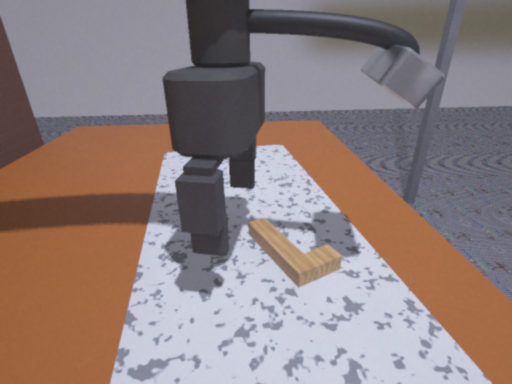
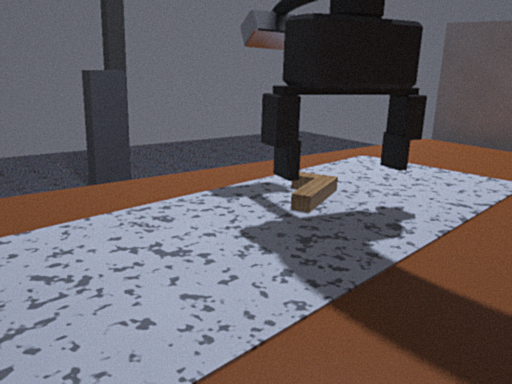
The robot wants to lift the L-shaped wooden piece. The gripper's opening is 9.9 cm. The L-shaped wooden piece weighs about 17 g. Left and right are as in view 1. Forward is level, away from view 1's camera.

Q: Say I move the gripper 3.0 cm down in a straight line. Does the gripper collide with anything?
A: No
